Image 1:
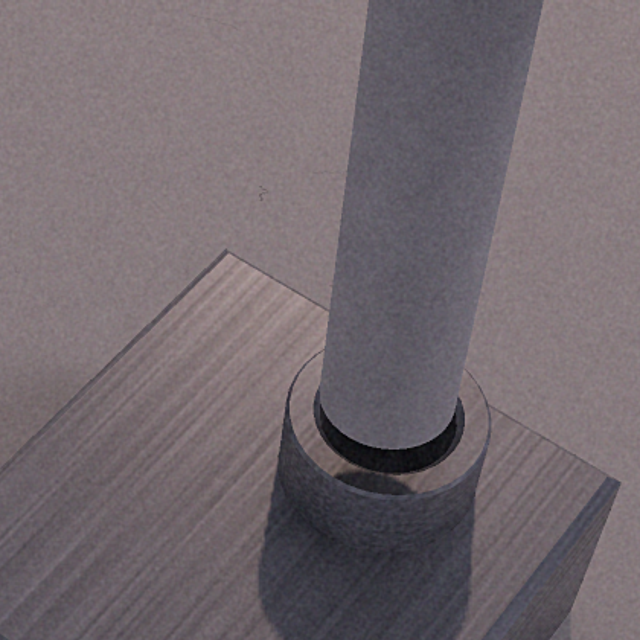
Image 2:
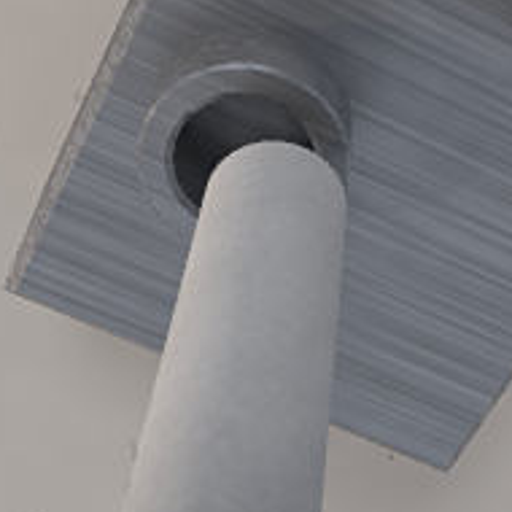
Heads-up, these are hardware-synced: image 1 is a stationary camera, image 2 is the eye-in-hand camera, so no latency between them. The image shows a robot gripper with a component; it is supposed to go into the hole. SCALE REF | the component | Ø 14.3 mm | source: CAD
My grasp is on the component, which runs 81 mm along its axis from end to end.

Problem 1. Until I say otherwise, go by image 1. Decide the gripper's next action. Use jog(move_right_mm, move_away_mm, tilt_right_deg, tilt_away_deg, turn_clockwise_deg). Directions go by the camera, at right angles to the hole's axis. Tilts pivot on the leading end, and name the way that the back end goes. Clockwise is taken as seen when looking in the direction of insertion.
jog(0.5, 3.7, 1, -2, 0)
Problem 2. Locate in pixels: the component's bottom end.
(387, 395)
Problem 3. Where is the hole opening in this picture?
(389, 413)
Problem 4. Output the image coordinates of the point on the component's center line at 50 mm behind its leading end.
(453, 10)
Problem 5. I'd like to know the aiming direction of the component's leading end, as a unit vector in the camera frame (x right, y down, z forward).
[-0.04, 0.62, 0.79]
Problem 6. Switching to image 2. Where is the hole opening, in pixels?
(243, 165)
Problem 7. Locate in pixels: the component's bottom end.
(275, 205)
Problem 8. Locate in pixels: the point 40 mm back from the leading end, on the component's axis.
(232, 457)
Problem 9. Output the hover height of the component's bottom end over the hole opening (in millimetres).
7.5 mm
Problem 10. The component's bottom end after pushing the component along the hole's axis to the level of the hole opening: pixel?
(279, 171)
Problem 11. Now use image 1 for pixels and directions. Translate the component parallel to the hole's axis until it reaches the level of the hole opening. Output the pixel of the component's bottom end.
(378, 438)
